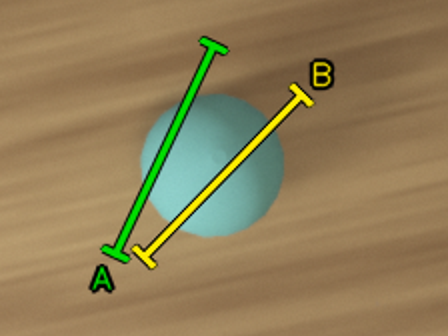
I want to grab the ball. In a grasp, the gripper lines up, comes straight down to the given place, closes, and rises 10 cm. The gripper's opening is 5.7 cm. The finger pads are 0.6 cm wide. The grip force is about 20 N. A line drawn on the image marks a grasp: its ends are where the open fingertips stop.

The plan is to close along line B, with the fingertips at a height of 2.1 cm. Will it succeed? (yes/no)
yes
